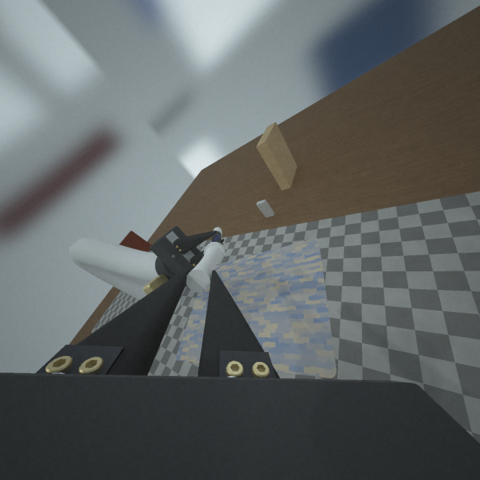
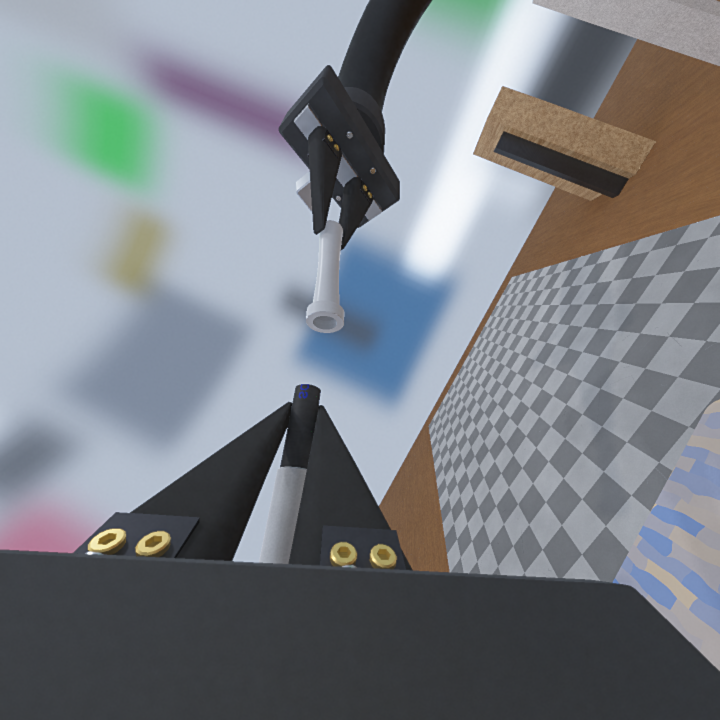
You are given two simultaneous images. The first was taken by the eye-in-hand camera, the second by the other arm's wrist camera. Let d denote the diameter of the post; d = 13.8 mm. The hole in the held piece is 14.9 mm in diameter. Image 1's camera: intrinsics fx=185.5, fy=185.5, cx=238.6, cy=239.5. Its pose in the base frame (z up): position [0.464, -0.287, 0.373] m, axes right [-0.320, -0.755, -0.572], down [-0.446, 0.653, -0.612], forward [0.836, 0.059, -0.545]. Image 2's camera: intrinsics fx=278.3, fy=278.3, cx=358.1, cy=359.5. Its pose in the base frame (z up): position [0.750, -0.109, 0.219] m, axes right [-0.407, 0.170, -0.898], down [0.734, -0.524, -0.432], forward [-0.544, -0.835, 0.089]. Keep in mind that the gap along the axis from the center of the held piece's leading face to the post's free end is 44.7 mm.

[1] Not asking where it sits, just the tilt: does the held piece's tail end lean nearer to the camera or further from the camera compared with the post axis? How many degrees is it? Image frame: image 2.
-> nearer, 5.1°

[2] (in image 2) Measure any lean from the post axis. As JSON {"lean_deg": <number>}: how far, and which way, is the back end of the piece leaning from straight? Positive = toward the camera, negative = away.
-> {"lean_deg": 5.1}

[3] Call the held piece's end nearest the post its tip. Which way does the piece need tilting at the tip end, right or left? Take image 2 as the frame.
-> Left

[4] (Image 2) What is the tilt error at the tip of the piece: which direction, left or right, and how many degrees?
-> Right, 4.1°

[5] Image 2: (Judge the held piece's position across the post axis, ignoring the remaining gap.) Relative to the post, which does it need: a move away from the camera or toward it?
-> away

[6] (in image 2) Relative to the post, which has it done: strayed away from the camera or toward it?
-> toward

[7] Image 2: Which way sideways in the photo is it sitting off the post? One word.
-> right
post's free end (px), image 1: [216, 240]
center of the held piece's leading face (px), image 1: [215, 251]
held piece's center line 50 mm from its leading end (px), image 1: [206, 266]
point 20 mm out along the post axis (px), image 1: [215, 243]
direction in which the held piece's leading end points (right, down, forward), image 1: [0.02, -0.20, 0.98]
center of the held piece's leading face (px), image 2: [325, 323]
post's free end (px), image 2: [308, 389]
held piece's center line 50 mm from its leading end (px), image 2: [328, 263]
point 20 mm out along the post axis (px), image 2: [313, 358]
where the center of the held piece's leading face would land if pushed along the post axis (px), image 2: [315, 387]
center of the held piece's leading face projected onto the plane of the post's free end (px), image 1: [216, 243]

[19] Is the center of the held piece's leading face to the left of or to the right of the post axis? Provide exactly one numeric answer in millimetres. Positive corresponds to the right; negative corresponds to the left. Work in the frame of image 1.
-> -0.2
